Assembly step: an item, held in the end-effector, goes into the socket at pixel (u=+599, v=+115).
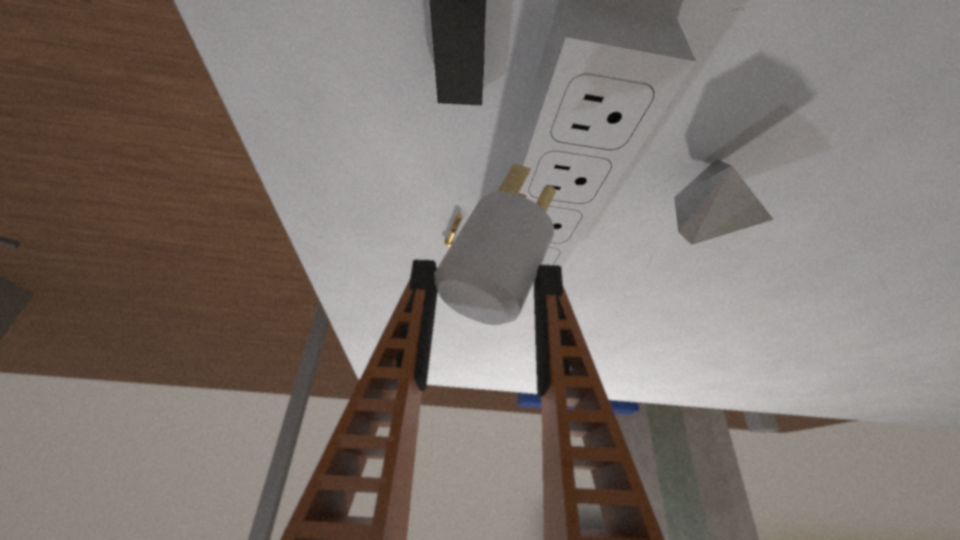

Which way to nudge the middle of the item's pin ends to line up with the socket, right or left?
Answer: right
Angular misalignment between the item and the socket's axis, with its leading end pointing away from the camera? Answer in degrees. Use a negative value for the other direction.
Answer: 9
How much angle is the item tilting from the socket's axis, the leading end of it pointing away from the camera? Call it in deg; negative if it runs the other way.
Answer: 9
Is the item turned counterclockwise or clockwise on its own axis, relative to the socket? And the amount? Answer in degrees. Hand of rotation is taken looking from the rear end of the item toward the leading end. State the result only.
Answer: counterclockwise, 8°
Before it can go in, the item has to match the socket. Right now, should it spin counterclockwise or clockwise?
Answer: clockwise
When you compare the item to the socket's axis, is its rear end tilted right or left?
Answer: left
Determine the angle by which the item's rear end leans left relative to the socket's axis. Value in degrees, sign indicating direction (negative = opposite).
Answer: 20
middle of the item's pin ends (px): (534, 184)
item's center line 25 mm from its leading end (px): (508, 234)
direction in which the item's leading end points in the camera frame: [0.41, -0.75, 0.52]
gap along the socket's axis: 30.3 mm
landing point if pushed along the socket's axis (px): (531, 128)
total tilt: 22°
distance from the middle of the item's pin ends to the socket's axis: 26.0 mm
